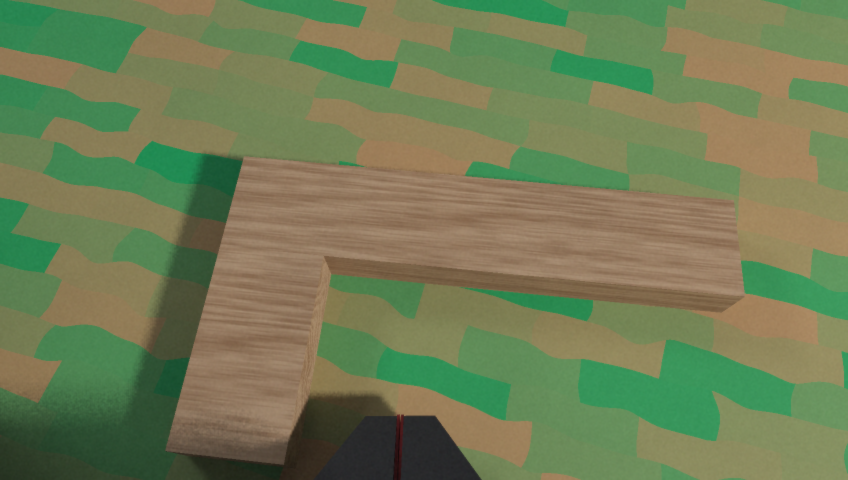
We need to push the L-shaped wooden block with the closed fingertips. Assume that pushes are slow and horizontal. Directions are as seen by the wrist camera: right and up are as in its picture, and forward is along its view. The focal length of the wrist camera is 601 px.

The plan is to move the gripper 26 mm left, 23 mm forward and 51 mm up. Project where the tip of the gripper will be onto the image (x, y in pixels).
(309, 223)

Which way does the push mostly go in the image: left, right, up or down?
up

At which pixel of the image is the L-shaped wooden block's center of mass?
(421, 264)

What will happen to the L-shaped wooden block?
It slides, and turns clockwise by about 25° (seen from above).
